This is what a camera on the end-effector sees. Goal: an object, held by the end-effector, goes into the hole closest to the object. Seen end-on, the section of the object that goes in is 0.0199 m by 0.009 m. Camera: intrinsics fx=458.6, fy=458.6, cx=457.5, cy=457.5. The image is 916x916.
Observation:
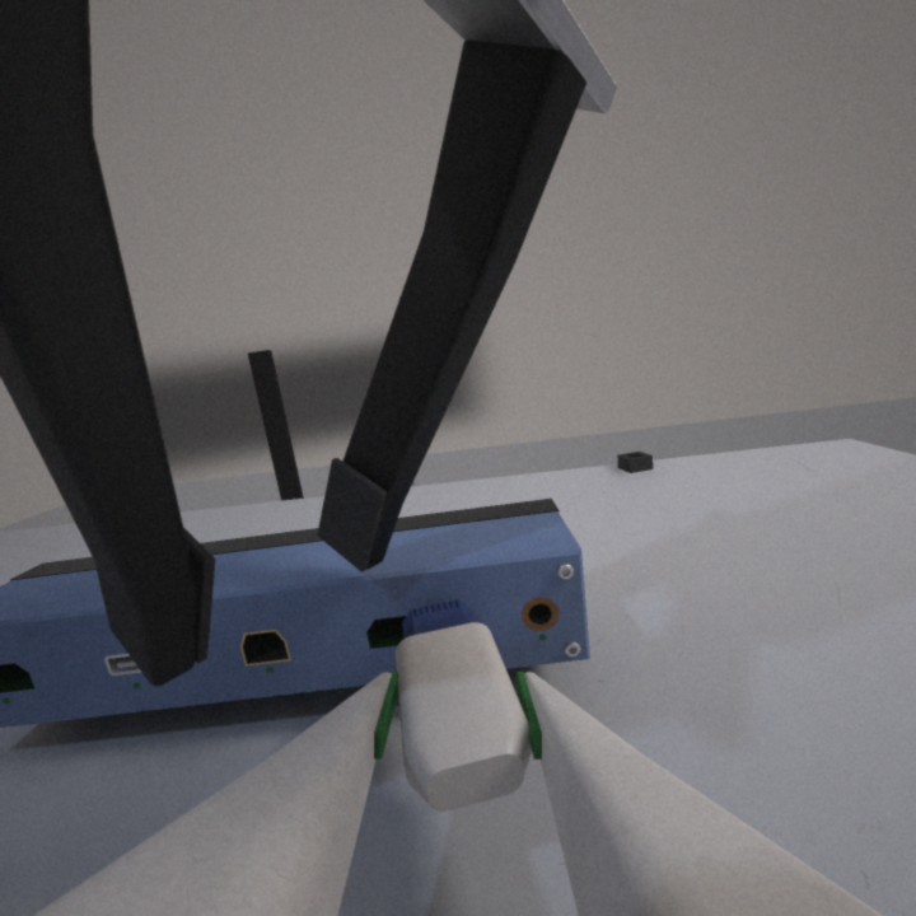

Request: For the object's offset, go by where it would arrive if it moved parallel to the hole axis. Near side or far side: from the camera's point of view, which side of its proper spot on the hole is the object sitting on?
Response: Near side

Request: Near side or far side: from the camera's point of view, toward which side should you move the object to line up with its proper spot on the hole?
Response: Far side

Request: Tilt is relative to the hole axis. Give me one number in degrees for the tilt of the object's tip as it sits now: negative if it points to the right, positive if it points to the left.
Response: +10°

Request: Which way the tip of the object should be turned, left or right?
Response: It should be turned to the right.

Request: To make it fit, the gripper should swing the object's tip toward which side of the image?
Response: Right

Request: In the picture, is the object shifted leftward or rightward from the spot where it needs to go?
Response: It's shifted rightward.

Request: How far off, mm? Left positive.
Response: -9.9 mm

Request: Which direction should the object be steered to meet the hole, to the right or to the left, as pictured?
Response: It should be steered to the left.
